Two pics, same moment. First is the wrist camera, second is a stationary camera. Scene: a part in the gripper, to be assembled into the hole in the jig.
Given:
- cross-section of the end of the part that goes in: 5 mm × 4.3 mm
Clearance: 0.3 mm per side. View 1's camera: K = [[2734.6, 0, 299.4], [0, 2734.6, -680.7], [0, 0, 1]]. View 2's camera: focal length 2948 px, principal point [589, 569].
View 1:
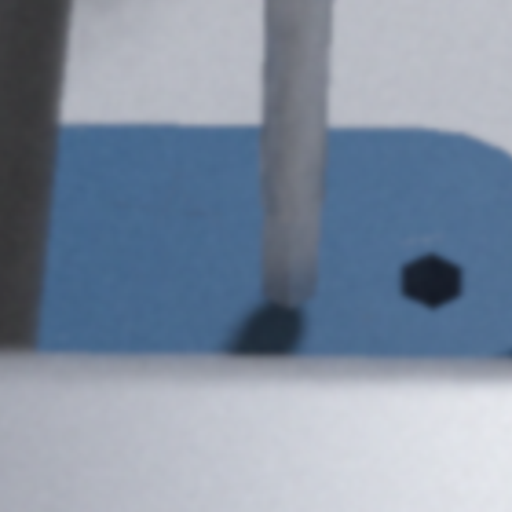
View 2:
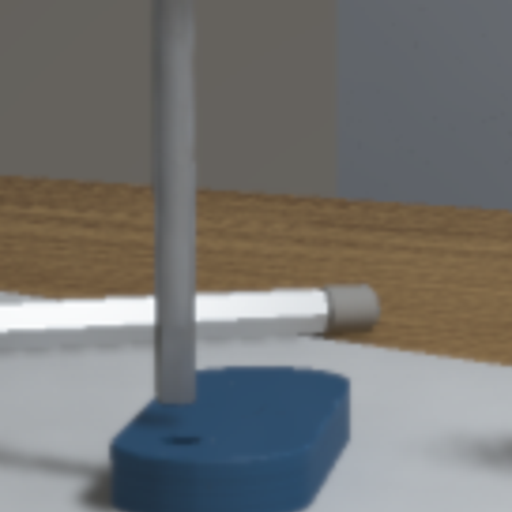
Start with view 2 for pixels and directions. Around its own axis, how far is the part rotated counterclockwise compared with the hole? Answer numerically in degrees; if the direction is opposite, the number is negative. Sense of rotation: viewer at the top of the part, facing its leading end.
0
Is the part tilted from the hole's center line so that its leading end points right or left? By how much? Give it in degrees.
0°
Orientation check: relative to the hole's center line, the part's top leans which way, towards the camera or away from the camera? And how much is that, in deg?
towards, 1°
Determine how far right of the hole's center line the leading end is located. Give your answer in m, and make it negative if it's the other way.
-0.0006
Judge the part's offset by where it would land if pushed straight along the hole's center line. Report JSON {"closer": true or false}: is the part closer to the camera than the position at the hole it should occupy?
{"closer": false}
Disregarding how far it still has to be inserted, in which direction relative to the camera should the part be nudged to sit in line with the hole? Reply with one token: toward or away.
toward
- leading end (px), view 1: [288, 284]
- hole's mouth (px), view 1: [431, 280]
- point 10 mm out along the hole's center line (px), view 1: [435, 195]
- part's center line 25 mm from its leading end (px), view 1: [296, 56]
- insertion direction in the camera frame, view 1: [0.00, 0.84, 0.54]
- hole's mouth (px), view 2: [180, 440]
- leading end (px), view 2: [175, 403]
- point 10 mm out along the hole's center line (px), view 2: [179, 358]
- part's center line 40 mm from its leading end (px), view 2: [173, 77]
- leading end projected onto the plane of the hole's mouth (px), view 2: [175, 422]
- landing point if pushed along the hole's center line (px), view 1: [288, 305]
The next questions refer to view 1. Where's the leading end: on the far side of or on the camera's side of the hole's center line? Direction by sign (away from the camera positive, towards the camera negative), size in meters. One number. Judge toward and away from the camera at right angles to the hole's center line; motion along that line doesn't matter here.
-0.0028
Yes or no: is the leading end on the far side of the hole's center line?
no
